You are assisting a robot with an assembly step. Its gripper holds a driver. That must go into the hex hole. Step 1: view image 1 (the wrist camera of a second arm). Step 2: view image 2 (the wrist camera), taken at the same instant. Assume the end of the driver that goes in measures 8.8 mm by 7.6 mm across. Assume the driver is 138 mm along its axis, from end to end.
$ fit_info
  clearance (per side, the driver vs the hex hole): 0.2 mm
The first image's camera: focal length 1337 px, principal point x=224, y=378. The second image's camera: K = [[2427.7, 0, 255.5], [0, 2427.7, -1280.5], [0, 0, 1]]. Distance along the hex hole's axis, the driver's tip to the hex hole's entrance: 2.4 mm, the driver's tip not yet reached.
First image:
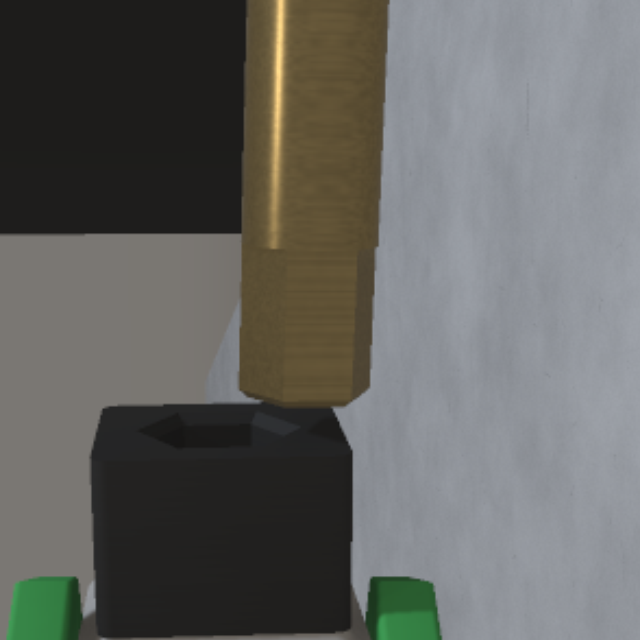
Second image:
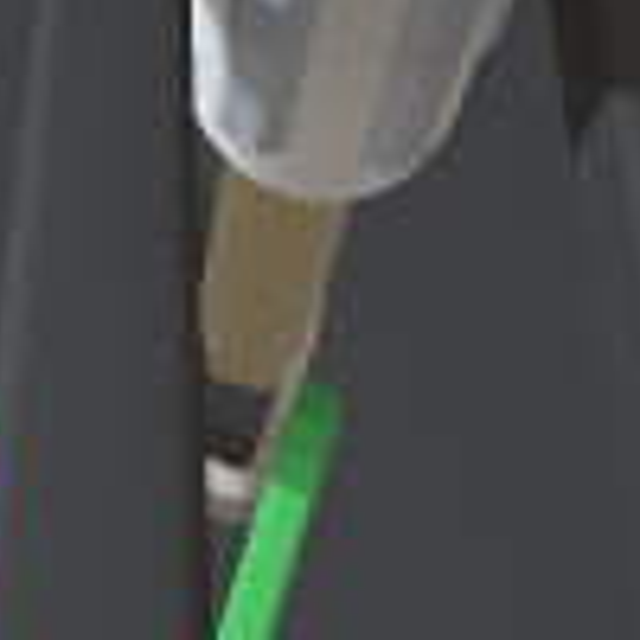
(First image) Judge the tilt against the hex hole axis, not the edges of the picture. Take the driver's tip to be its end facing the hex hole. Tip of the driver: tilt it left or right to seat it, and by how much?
Right by 2°
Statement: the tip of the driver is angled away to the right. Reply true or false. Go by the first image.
false
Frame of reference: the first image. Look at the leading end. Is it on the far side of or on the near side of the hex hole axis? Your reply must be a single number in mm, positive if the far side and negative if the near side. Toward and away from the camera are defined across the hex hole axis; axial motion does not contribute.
-1
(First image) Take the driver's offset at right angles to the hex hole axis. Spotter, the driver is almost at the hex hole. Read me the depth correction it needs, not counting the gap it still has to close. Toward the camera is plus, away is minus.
-1 mm
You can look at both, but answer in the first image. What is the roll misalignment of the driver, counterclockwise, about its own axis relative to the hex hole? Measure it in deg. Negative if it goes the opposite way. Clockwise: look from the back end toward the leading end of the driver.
+7
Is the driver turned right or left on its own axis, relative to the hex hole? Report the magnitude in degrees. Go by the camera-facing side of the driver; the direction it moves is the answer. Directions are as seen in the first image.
right, 7 degrees
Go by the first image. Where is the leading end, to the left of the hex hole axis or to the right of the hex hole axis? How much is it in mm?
right, 6 mm
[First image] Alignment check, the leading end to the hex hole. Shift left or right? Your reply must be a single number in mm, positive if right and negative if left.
-6
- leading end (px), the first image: x=304, y=396
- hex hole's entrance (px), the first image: x=218, y=428
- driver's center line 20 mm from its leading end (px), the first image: x=315, y=83
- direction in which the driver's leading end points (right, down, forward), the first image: [-0.02, 0.98, 0.20]
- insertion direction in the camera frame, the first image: [0.02, 0.98, 0.21]
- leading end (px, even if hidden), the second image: x=251, y=330
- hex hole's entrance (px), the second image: x=189, y=293
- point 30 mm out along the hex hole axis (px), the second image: x=193, y=171
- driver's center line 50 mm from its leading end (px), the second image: x=303, y=117
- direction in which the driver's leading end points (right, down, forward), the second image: [-0.07, 0.73, 0.68]
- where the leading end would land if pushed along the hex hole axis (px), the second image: x=250, y=338
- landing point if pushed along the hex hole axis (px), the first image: x=304, y=431
